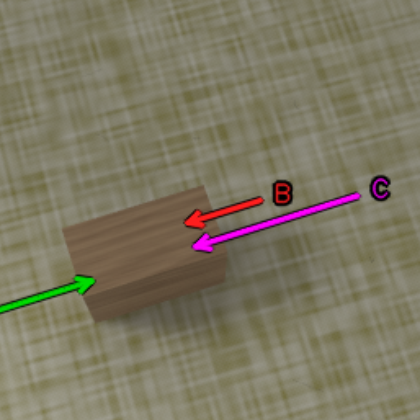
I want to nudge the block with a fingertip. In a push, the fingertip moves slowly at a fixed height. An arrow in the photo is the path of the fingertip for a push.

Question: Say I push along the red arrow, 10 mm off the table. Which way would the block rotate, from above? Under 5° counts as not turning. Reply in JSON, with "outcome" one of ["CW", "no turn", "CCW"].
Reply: {"outcome": "CCW"}
